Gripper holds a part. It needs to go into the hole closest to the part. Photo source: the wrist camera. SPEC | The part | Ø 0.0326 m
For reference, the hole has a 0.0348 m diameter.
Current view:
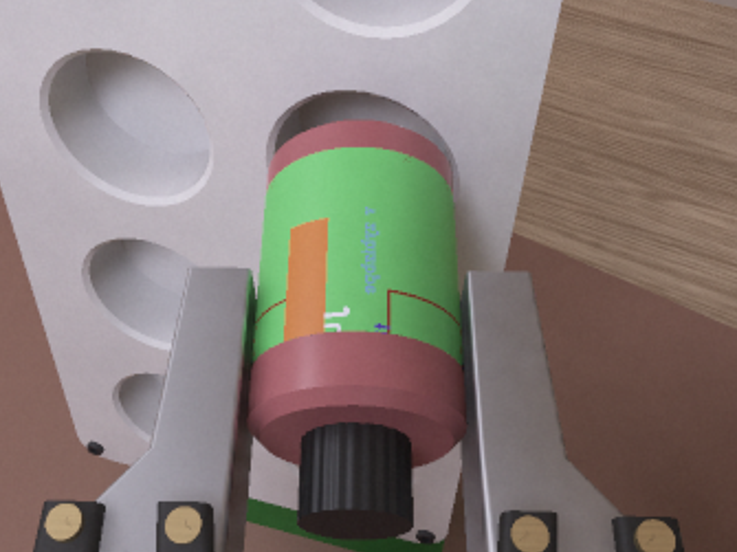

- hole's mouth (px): (360, 176)
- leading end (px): (359, 171)
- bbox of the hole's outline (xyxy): [272, 96, 452, 245]
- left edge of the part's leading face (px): (280, 159)
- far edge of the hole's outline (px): (335, 237)
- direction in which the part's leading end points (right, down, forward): [0.04, -0.83, 0.55]
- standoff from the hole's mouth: 5.0 mm
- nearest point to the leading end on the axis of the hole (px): (353, 192)
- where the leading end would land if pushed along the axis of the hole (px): (366, 155)

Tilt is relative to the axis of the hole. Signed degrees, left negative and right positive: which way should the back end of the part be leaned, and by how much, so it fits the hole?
-17°

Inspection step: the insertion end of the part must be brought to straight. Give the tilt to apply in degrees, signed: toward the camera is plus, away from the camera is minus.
-11°

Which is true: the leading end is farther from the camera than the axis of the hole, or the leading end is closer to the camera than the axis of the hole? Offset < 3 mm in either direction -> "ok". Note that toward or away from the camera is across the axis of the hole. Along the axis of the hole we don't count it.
closer
